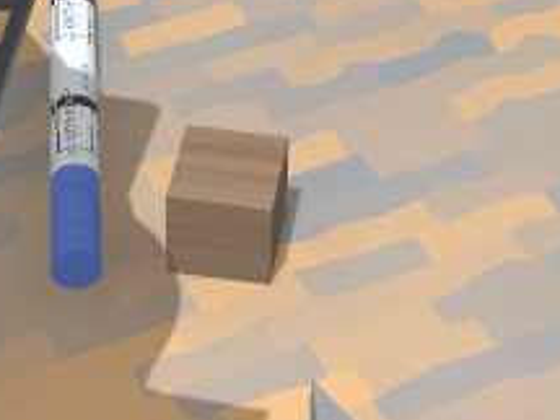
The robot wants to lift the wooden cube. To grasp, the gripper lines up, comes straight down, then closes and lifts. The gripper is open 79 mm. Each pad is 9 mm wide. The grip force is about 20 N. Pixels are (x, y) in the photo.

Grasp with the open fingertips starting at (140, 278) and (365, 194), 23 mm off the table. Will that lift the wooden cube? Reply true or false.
false
